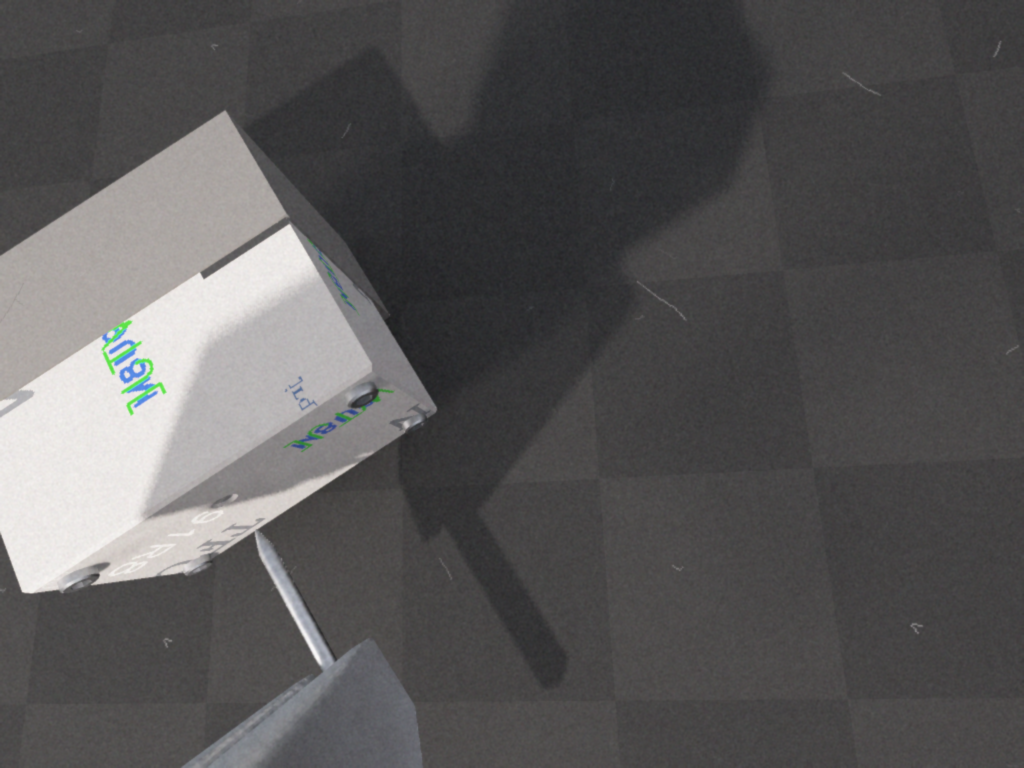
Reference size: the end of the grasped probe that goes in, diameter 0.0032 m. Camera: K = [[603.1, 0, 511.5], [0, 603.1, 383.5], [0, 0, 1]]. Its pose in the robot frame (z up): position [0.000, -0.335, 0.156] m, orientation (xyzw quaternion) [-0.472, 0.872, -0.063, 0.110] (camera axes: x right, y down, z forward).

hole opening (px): (224, 501)
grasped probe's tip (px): (255, 529)
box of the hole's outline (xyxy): [214, 495, 234, 506]
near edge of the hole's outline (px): (222, 498)
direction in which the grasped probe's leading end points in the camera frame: [-0.56, -0.80, 0.23]
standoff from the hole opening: 8.1 mm
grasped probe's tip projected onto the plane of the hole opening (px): (238, 493)
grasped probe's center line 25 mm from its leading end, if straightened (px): (313, 648)
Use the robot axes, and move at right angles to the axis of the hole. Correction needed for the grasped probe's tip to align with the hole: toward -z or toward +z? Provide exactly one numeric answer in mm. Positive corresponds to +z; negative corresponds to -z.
+0.8
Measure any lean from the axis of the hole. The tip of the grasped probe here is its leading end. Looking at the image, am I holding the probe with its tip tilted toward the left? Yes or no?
Yes
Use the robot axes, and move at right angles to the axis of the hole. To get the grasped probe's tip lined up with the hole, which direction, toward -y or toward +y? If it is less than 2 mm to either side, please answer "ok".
+y
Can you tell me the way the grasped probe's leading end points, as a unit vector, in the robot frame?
[1.00, 0.03, 0.02]
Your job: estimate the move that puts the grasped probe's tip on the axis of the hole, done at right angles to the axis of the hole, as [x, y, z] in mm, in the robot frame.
[0.0, 2.7, 0.8]
